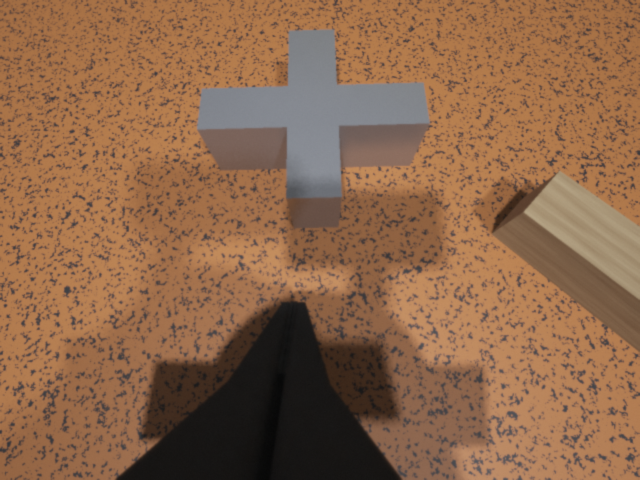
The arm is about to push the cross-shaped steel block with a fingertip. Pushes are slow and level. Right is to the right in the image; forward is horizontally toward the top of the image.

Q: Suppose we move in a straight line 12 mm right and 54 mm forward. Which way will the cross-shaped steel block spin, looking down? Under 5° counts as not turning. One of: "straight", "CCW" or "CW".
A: CCW

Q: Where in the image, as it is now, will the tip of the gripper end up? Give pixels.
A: [331, 177]

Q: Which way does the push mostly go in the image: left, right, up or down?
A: up

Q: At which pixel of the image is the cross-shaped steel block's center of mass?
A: [313, 130]
